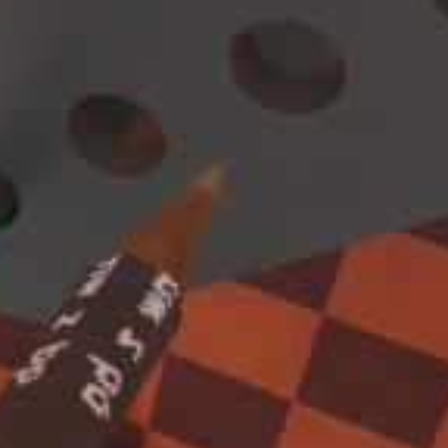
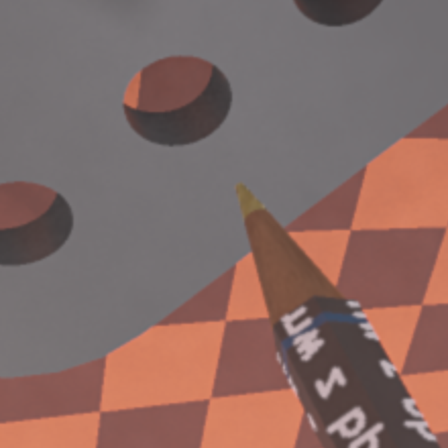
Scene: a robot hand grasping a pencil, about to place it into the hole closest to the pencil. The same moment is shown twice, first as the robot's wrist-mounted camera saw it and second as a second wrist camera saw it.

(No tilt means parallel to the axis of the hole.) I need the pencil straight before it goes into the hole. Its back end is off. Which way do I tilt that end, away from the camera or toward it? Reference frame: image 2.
Toward the camera.

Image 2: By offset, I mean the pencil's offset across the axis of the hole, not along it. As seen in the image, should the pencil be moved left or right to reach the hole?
Left
